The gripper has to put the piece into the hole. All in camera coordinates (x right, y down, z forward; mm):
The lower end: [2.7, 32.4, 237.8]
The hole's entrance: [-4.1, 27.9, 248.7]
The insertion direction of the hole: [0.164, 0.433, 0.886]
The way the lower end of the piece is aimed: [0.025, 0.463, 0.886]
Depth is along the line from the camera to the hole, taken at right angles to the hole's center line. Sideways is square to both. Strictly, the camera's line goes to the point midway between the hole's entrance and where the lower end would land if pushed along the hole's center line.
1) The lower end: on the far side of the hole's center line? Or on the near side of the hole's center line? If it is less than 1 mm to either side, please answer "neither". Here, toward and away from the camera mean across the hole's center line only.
Near side
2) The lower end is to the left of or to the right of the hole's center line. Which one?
Right
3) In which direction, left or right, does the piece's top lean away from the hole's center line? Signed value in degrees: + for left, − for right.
-7.9
